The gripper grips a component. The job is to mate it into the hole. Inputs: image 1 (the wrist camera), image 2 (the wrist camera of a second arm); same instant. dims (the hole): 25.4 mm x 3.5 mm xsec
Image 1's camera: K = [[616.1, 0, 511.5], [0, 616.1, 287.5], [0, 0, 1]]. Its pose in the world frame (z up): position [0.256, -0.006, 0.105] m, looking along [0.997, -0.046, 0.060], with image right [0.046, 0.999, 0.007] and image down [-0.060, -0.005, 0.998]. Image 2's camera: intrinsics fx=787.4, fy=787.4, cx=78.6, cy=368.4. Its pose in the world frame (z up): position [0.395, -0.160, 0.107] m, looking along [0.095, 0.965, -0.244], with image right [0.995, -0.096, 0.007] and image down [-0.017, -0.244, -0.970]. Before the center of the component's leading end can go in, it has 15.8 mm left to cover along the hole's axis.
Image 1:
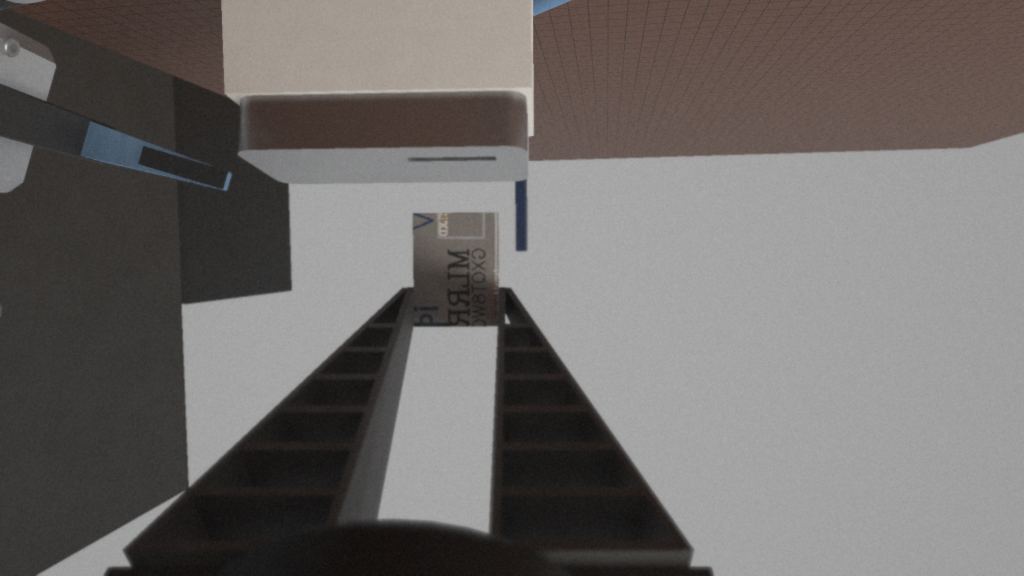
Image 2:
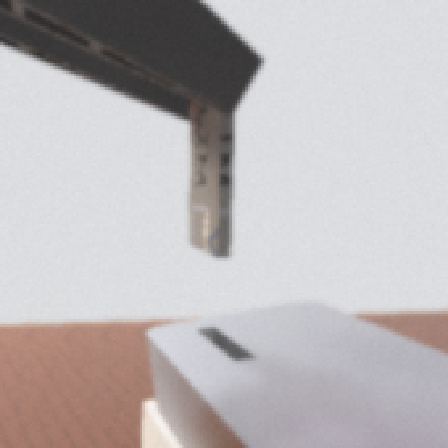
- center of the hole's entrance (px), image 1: [451, 159]
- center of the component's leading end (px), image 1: [455, 212]
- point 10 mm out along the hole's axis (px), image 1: [451, 193]
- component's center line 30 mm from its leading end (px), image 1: [456, 319]
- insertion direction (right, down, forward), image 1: [0.00, -0.99, 0.10]
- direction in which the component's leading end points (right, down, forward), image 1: [-0.01, -1.00, -0.03]
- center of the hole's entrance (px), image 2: [223, 342]
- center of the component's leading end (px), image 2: [207, 250]
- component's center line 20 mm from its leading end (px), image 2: [210, 125]
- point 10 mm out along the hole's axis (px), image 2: [217, 285]
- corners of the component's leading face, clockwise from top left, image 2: [188, 244], [199, 244], [230, 258], [217, 258]
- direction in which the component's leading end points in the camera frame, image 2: [0.02, 0.97, 0.25]
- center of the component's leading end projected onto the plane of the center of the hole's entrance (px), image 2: [217, 341]
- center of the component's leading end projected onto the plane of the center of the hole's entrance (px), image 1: [456, 158]
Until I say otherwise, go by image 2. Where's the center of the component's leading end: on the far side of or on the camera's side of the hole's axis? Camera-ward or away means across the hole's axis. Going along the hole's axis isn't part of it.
far side
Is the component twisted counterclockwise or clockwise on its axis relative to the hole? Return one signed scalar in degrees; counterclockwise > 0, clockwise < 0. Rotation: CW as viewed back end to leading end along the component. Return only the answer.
-3
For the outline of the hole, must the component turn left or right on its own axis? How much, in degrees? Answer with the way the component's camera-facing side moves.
right, 3°
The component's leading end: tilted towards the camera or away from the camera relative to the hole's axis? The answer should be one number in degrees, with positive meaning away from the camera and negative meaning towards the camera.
-2
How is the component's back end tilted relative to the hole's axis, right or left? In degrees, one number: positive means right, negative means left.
+7
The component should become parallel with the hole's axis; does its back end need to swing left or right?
left
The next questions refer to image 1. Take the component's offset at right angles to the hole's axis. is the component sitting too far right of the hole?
yes
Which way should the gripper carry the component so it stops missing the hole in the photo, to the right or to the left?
It should carry it to the left.
